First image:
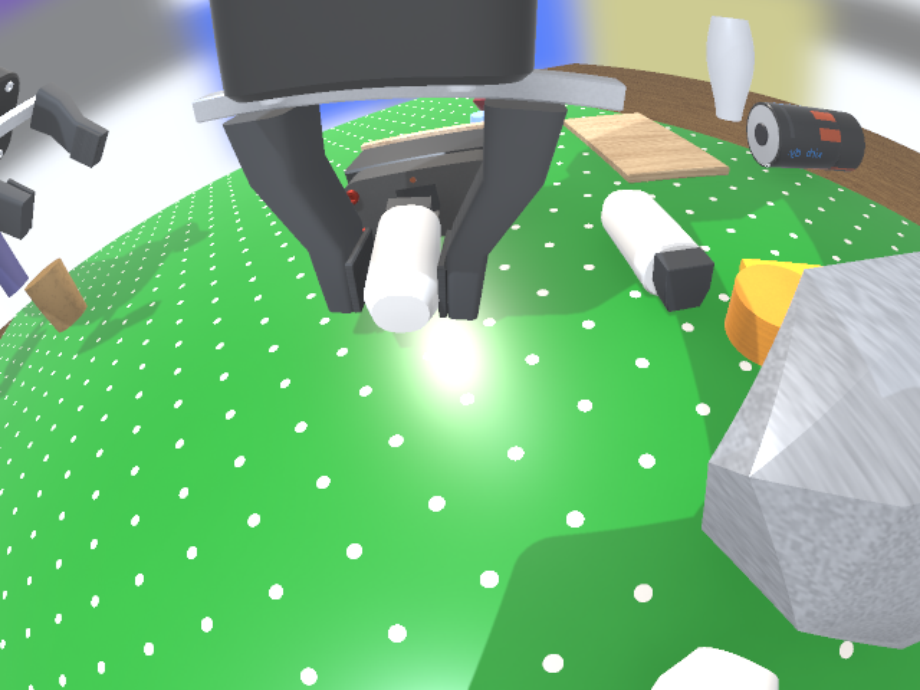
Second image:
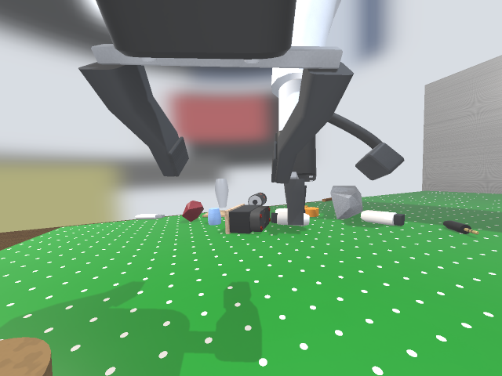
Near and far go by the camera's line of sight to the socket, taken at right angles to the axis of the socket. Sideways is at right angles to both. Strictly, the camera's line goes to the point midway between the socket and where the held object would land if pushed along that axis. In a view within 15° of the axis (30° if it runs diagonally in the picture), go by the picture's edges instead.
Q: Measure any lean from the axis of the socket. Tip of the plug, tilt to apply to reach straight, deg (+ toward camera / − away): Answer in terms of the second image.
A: -7.8°
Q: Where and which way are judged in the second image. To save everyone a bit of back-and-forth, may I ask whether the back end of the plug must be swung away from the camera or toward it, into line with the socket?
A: Toward
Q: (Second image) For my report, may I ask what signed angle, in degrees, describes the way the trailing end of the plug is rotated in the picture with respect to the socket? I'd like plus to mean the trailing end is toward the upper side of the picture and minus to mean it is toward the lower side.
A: -2.2°
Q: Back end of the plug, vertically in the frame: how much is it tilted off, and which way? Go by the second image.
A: 2.2°, down
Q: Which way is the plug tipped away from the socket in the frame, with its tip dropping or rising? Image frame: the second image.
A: rising
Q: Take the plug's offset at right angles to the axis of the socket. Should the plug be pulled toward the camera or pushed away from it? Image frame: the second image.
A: pushed
